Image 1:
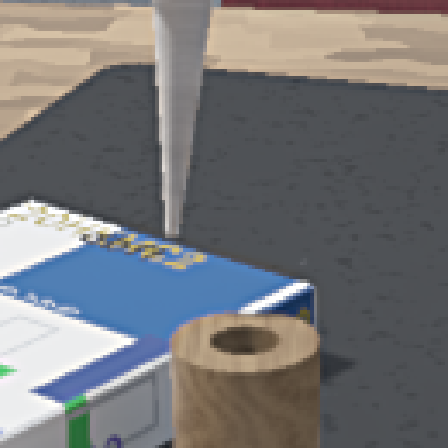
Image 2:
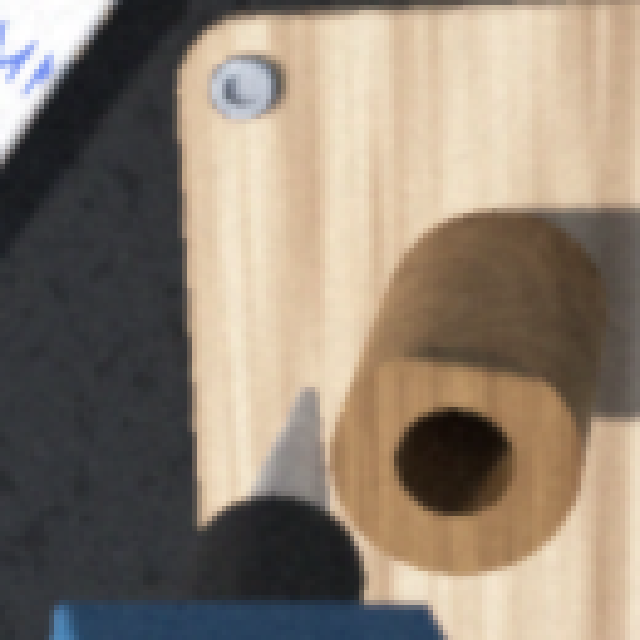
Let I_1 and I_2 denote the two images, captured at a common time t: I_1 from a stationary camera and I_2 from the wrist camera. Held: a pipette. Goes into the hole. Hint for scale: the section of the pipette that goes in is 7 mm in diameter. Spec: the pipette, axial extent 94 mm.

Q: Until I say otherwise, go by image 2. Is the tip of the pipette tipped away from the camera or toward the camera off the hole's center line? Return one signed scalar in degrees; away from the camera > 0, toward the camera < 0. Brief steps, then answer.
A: Tip at [308, 396]
30 mm back along its center line: [275, 574]
If it were straight, that would be at [236, 569]
The difference has a component of 6.6 px toward the camera
At about 15.42 px/mm, that's 6.6 / 15.42 = 0.4 mm
Its rear end leans asin(0.4 / 30) = 1° that way, so its tip points away from the camera
Answer: 1

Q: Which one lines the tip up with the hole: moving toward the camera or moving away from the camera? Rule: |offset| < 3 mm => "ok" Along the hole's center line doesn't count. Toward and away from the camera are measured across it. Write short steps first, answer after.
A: Image 2: tip at [308, 396], hole at [454, 462]
Image 1: tip at [172, 234], hole at [244, 340]
Let g be the gap along the axis, d the offset away from image 2's camera, and s the offset to the right in image 2
s ≈ -10.8 mm
In image 2 it looks -2.0 mm out along the axis: 0.37 g + 0.93 d + 0.06 s = -2.0
In image 1 it looks 12.7 mm out along the axis: 0.91 g - 0.38 d - 0.14 s = 12.7
Solving: g = 10.0 mm, d = -5.4 mm
Answer: Away

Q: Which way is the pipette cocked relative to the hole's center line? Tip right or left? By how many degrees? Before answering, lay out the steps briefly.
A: Tip at [308, 396]
30 mm back along its center line: [275, 574]
If it were straight, that would be at [236, 569]
The difference has a component of 38.1 px right
At about 17.29 px/mm, that's 38.1 / 17.29 = 2.2 mm
Its rear end leans asin(2.2 / 30) = 4° that way, so its tip points left
Answer: 4 degrees left

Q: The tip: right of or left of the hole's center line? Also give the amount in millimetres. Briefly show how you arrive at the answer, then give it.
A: Tip at [308, 396], hole at [454, 462]
Gap along the axis ≈ 10.0 mm
Pushed straight in, it lands at [328, 348]
Its miss has a component of 156.2 px left
Scale that way ≈ 14.44 px/mm
Offset = 156.2 / 14.44 = 10.8 mm
Answer: 10.8 mm left
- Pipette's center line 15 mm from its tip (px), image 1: [177, 113]
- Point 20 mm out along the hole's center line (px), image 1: [241, 178]
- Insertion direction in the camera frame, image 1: [-0.01, 0.91, 0.42]
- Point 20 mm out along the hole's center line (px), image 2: [424, 573]
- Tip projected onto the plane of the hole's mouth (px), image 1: [175, 312]

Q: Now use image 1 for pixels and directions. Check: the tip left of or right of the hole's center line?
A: Left

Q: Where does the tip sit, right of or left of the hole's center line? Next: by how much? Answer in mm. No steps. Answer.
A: 8.1 mm left
